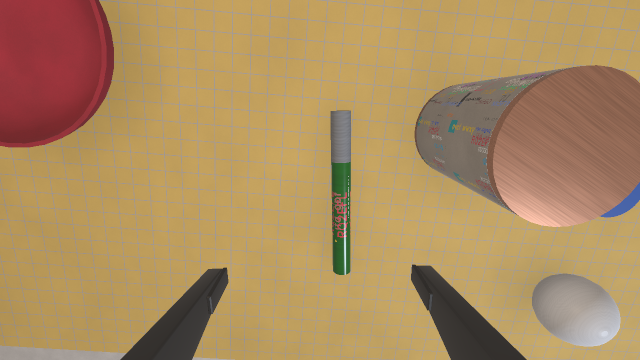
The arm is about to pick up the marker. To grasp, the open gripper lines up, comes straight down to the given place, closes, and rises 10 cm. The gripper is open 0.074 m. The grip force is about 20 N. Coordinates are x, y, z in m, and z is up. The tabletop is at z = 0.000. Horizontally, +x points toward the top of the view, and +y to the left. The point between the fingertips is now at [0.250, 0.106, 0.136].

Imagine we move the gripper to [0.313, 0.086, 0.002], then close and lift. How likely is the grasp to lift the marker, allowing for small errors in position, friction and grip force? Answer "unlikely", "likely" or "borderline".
borderline

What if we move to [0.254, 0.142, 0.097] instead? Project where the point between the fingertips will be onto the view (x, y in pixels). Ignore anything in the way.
[251, 226]

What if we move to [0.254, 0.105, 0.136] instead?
[321, 265]

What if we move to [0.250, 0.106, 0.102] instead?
[319, 235]

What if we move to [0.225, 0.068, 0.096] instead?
[386, 272]

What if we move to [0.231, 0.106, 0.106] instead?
[319, 274]

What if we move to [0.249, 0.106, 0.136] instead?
[319, 276]

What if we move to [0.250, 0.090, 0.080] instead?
[346, 219]

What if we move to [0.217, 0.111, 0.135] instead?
[308, 341]
